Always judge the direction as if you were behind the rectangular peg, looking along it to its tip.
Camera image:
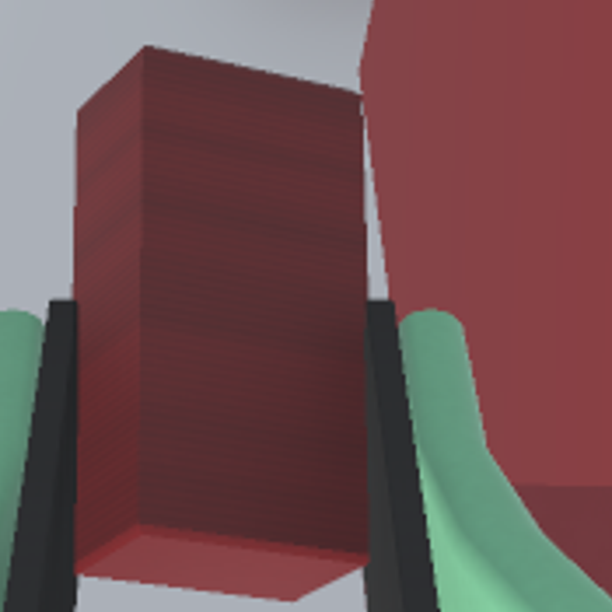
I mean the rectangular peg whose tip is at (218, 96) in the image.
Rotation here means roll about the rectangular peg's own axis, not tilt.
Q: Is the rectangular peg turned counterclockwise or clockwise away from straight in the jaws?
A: clockwise
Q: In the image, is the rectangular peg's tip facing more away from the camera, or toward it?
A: away
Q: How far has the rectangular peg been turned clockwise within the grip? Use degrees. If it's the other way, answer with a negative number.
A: 26
